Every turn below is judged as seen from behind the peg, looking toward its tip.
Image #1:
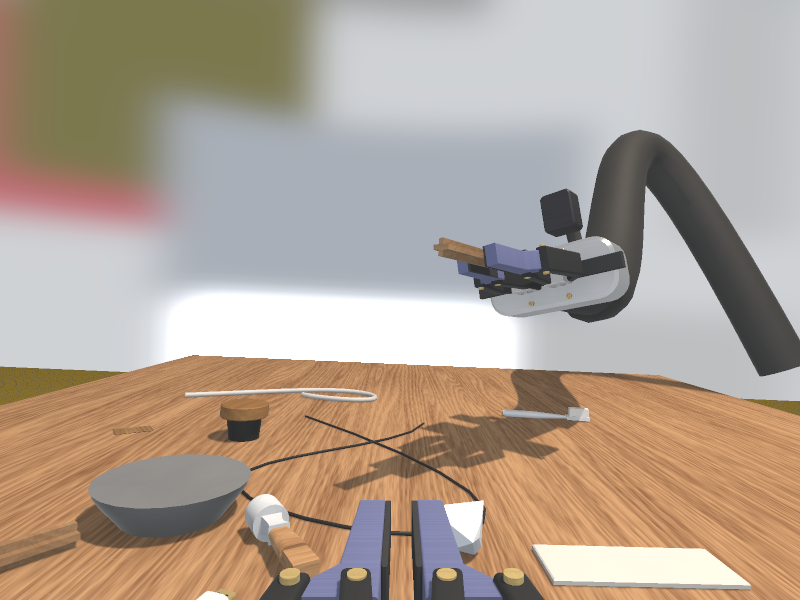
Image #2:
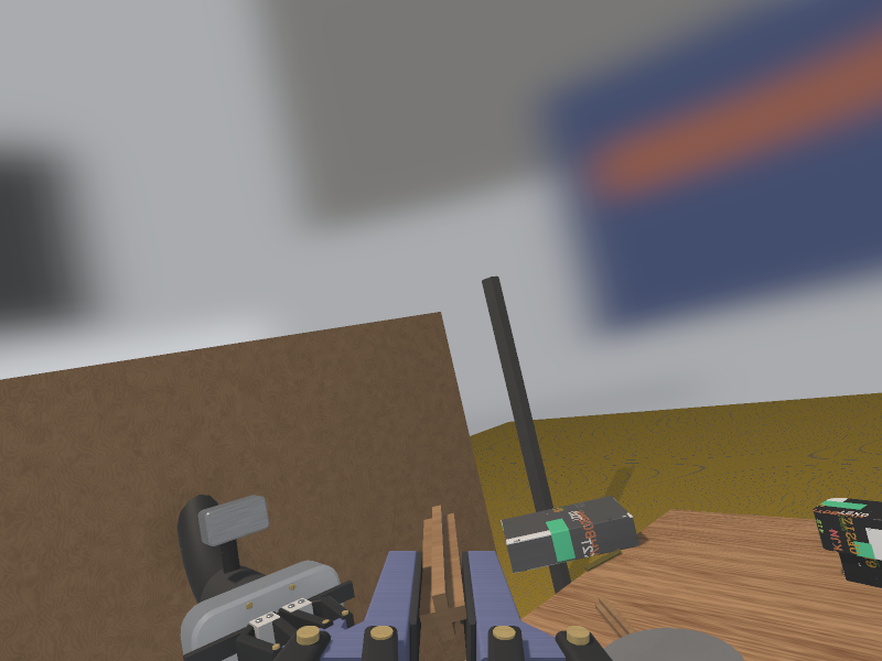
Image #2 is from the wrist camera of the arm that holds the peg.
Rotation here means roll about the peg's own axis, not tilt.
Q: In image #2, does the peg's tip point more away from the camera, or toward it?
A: away

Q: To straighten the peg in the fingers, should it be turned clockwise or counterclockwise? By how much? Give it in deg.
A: clockwise, 13°

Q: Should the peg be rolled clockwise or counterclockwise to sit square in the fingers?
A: clockwise
